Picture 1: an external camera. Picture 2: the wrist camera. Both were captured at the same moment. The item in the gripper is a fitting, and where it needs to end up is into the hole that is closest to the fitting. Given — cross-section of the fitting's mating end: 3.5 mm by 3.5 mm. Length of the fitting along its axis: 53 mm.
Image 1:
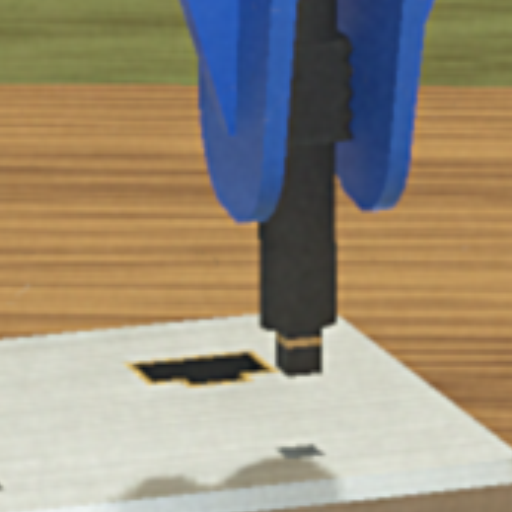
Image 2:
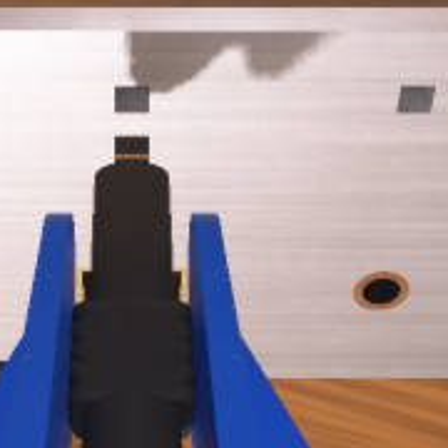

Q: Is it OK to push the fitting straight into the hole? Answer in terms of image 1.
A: Yes. It's lined up and straight, so slide it straight in.
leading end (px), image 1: [299, 371]
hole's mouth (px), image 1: [300, 451]
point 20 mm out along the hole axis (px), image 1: [297, 243]
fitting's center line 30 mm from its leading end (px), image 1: [295, 52]
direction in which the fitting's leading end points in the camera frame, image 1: [0.00, 0.94, 0.35]
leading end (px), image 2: [131, 147]
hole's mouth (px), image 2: [131, 99]
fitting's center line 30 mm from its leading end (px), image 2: [131, 405]
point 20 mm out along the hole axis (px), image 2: [131, 236]
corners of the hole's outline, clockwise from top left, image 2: [114, 85], [149, 85], [149, 113], [114, 113]
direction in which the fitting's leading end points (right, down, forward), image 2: [0.00, -0.53, 0.85]
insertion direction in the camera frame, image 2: [0.00, -0.53, 0.85]
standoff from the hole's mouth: 7.8 mm
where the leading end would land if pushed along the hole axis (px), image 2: [131, 99]
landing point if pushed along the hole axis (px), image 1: [300, 451]
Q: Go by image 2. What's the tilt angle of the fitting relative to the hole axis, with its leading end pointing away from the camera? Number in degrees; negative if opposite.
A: 0.0
